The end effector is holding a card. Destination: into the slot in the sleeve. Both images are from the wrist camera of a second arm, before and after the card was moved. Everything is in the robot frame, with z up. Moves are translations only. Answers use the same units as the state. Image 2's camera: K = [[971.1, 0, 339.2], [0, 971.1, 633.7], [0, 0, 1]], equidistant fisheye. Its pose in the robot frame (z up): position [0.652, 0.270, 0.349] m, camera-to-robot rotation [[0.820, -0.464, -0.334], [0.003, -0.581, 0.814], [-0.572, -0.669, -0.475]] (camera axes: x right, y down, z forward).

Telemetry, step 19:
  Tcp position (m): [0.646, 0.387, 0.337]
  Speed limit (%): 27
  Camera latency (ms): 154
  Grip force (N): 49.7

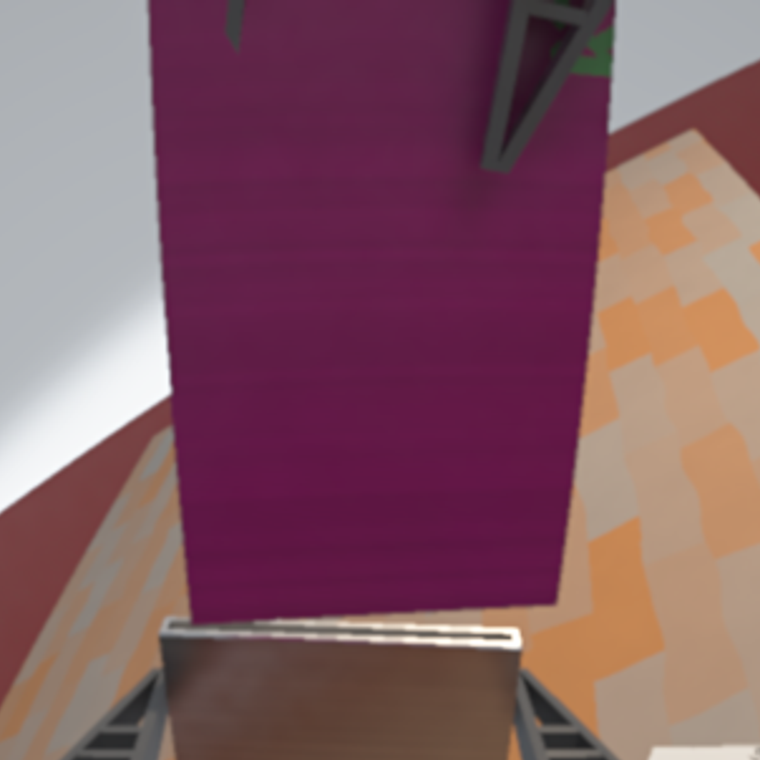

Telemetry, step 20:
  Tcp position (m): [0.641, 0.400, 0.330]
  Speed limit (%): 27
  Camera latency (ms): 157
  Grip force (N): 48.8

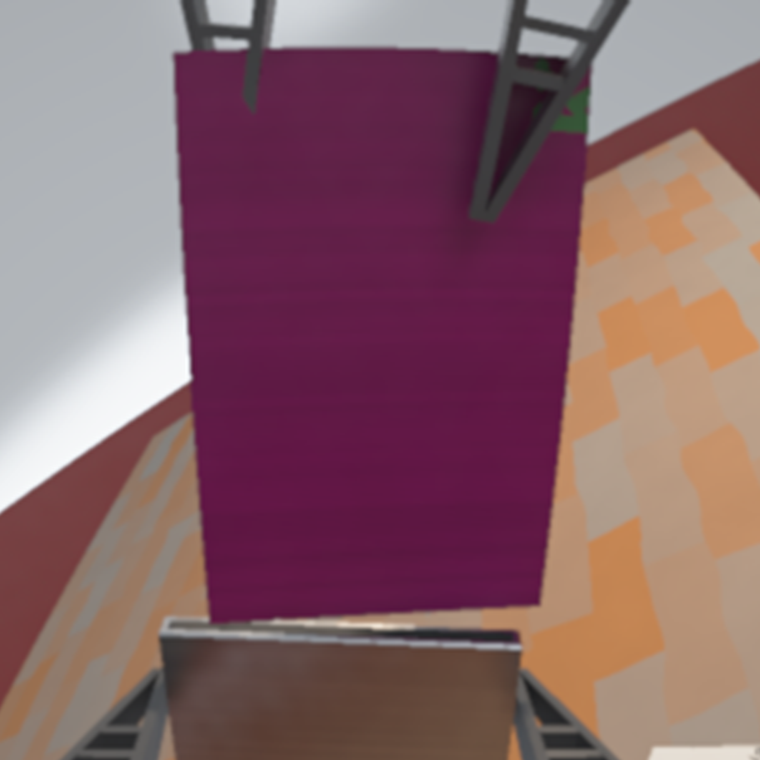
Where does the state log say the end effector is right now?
[0.641, 0.400, 0.330]
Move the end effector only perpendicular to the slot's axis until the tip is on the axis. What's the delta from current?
[-0.005, -0.002, 0.004]
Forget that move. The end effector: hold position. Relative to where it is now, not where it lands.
[0.000, 0.000, 0.000]
